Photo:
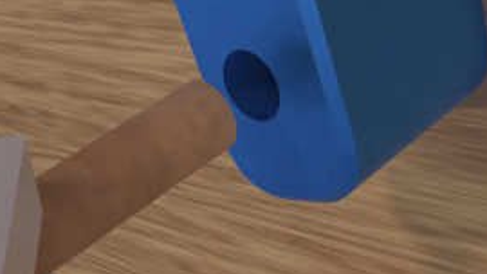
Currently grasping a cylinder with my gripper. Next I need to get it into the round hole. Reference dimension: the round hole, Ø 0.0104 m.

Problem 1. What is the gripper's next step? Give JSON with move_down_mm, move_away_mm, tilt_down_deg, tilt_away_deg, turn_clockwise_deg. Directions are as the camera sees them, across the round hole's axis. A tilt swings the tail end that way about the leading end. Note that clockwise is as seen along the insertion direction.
{"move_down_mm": -0.1, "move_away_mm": 0.1, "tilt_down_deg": 0, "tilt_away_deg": 0, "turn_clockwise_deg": 0}
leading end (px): (208, 115)
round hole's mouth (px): (250, 86)
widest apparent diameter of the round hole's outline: 78 px
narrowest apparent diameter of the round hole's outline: 48 px
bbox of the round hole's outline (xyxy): [222, 49, 279, 121]
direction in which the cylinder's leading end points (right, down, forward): [0.66, -0.58, 0.49]
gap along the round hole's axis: 8.7 mm
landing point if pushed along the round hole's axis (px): (251, 87)
